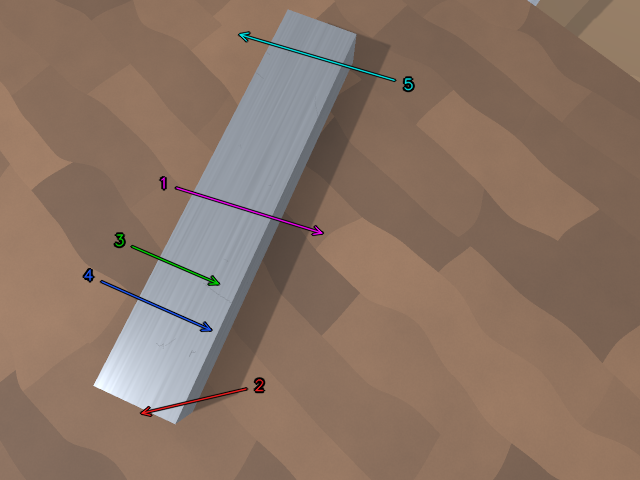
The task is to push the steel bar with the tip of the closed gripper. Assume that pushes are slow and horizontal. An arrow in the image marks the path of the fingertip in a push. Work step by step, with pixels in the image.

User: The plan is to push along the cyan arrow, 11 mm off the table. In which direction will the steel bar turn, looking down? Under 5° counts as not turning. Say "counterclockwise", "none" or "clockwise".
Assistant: Center of mass: (242, 199)
Path: (394, 80) to (240, 34)
Looking along the push, its line passes 93 mm right of the center of mass.
Pushing on the right turns it counterclockwise.
Answer: counterclockwise
